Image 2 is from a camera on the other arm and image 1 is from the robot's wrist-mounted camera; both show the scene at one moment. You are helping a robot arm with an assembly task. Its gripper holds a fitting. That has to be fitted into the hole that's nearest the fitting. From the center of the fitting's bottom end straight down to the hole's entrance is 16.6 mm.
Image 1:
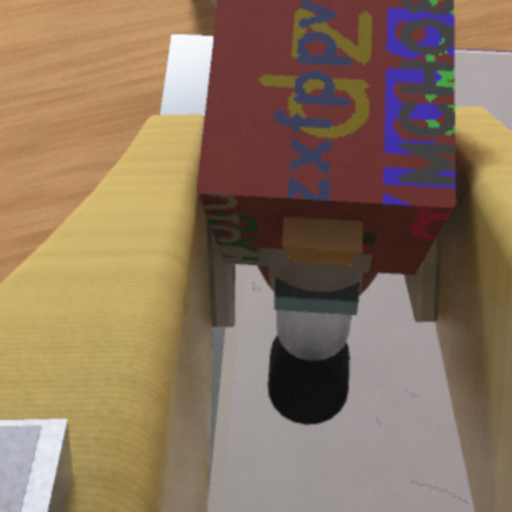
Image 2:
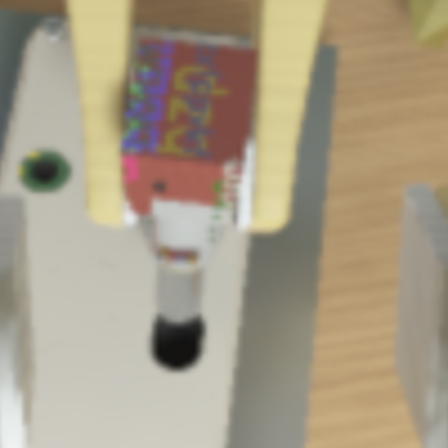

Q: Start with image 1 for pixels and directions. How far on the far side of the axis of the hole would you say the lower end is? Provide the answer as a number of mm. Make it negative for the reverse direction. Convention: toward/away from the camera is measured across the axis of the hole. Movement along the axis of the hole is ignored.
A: 0.0
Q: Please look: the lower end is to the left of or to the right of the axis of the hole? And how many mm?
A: 0.2 mm right
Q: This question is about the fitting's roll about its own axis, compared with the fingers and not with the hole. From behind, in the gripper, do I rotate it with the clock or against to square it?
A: against
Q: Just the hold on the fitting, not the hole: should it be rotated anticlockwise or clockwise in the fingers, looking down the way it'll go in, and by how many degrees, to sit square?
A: Anticlockwise, 5.5°
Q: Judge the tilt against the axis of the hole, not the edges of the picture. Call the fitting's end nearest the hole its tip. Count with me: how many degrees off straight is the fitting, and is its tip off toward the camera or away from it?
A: 5.7 degrees, away from the camera.
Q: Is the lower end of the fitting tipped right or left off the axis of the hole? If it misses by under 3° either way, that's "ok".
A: ok
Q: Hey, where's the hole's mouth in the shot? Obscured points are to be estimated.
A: [309, 370]
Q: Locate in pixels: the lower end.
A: [313, 310]
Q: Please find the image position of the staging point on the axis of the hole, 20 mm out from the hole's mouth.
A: [312, 295]
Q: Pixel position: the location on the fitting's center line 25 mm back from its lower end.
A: [320, 213]
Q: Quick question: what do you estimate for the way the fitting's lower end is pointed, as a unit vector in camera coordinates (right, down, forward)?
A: [0.02, 0.48, 0.88]
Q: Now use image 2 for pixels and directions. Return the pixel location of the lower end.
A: [179, 294]
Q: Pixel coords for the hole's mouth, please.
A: [177, 338]
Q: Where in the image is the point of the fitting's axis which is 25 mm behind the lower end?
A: [184, 209]
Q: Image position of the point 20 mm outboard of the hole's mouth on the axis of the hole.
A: [181, 285]
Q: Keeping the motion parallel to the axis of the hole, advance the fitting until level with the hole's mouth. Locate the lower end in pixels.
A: [176, 337]
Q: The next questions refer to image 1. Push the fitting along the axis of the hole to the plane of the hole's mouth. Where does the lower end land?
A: [310, 371]
